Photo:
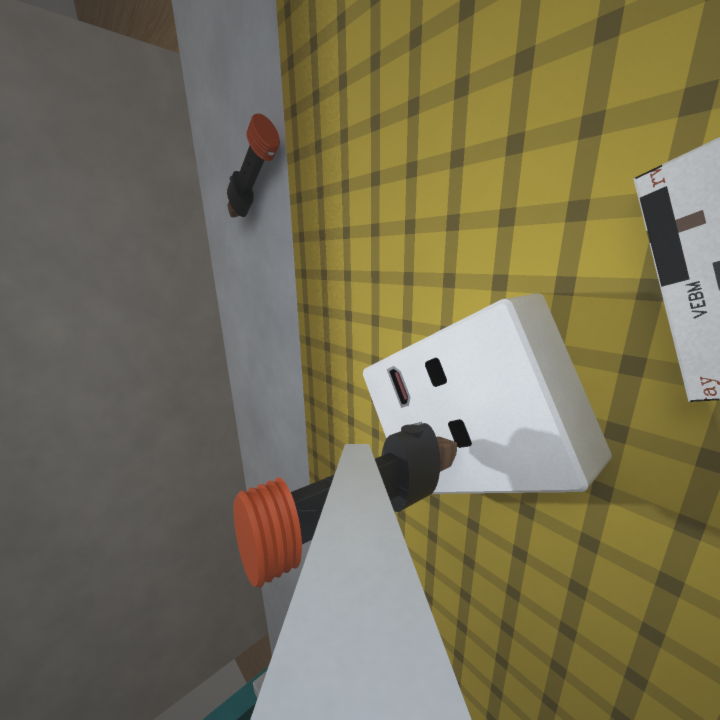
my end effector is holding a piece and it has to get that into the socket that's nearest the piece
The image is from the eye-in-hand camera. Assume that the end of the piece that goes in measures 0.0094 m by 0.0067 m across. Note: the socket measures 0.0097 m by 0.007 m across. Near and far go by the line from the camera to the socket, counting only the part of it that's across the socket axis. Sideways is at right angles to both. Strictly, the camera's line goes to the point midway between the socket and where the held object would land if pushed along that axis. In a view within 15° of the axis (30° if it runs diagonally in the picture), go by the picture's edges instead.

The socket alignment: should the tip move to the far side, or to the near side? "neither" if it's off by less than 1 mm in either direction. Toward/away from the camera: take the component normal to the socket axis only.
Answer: Near side
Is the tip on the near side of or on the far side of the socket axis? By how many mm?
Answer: 2.4 mm to the far side
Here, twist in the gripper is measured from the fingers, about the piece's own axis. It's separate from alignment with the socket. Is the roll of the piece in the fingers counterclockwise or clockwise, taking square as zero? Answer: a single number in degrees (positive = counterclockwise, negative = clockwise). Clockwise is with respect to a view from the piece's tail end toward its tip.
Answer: 0
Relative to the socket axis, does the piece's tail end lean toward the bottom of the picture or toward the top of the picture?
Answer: Up
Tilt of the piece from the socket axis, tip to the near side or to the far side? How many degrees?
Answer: 0°
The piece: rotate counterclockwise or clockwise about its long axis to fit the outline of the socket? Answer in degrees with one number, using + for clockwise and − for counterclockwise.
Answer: -27
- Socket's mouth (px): (459, 433)
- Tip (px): (452, 447)
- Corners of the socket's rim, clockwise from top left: (446, 421), (462, 418), (473, 445), (456, 448)
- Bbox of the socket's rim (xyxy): [446, 418, 473, 448]
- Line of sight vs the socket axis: 41°
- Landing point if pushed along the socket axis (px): (459, 443)
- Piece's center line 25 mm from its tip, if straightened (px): (402, 477)
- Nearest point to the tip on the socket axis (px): (452, 437)
